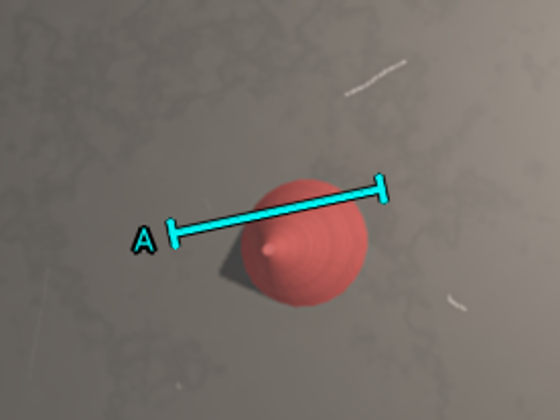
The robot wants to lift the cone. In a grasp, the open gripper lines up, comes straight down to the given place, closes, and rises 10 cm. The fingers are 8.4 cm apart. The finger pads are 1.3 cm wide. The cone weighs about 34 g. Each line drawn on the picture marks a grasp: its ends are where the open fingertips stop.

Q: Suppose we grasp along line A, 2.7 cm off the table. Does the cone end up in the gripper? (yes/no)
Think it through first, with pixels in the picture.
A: Open fingertips: (172, 233) and (381, 188)
Way in: clear.
The fingers overlap it by 0.9 cm from their tips.
They meet a corner or a slope.
That's too steep for friction to hold.
Answer: no
